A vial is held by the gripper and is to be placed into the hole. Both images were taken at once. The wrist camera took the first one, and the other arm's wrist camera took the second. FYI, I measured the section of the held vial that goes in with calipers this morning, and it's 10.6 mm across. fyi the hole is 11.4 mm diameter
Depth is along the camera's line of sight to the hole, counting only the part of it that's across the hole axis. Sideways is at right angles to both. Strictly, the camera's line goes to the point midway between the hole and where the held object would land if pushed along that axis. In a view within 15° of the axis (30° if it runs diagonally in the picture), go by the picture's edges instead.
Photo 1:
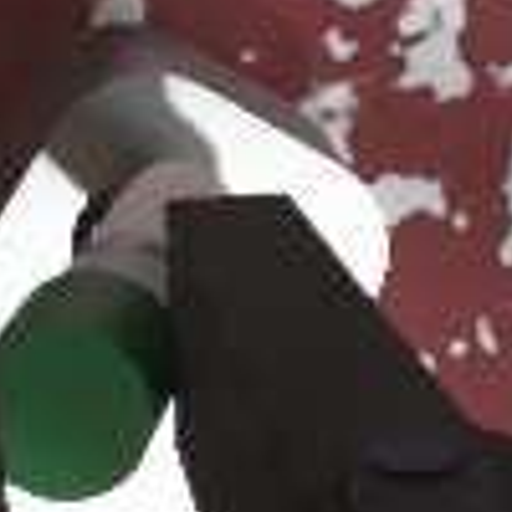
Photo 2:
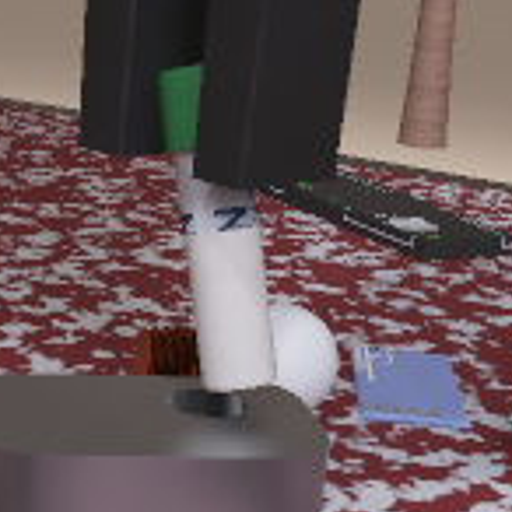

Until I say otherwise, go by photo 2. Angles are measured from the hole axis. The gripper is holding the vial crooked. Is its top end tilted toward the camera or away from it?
away

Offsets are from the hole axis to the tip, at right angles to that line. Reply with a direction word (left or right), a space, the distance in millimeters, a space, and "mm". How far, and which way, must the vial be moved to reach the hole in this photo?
left 5 mm

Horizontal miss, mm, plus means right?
5 mm

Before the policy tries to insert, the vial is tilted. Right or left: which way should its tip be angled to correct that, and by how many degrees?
Left, 12.9 degrees
